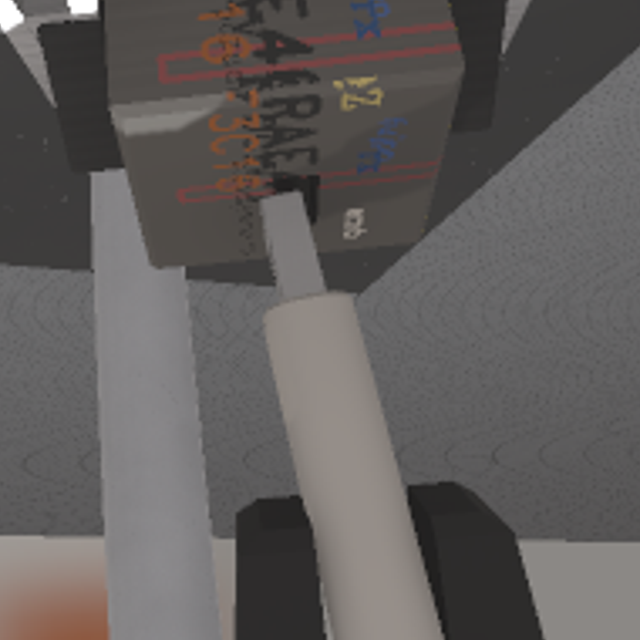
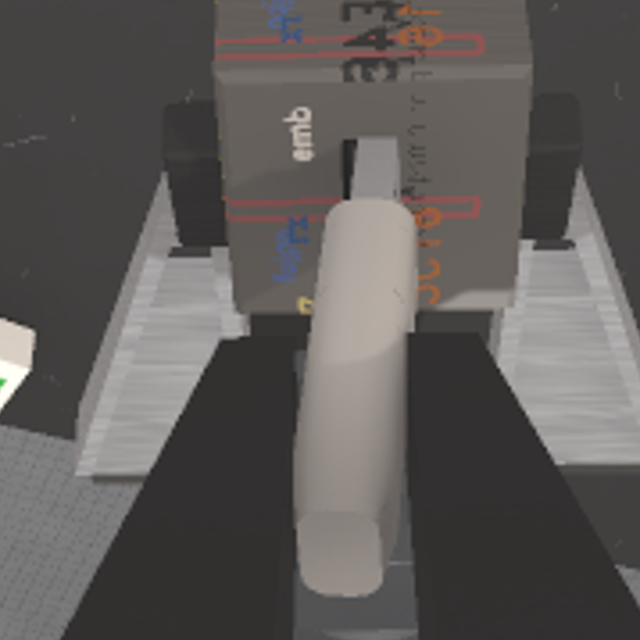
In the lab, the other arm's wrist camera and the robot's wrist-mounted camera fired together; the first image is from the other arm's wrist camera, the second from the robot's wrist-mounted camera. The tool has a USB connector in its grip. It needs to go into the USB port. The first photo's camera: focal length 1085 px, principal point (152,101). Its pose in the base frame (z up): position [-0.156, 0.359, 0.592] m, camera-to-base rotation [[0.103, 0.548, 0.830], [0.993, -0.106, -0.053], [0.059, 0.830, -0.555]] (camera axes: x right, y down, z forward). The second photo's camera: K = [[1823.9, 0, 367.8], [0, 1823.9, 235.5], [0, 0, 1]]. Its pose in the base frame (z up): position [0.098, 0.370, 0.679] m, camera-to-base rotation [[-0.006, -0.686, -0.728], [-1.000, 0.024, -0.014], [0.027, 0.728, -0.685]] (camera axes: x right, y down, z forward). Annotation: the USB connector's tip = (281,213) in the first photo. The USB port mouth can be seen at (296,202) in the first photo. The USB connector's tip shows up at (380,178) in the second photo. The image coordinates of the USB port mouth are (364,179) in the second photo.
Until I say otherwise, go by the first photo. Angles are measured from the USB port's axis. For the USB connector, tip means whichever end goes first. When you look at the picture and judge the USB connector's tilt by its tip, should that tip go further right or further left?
The tip should go further right.
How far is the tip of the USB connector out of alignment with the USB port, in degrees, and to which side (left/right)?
5 degrees, left
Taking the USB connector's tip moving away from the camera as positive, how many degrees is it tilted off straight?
-4°
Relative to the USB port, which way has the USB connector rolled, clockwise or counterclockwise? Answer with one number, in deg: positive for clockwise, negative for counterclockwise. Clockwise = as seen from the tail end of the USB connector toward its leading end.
-2
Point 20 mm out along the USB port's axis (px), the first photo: (323,376)
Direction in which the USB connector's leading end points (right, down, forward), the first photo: [-0.17, -0.86, 0.48]
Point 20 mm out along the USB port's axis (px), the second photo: (368,312)
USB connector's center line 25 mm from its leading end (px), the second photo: (363,336)
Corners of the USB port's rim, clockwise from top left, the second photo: (341,139), (385,138), (385,218), (343,219)
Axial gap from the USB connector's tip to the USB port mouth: 0.7 mm
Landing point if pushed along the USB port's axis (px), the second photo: (380,174)
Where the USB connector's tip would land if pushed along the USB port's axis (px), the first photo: (280,207)
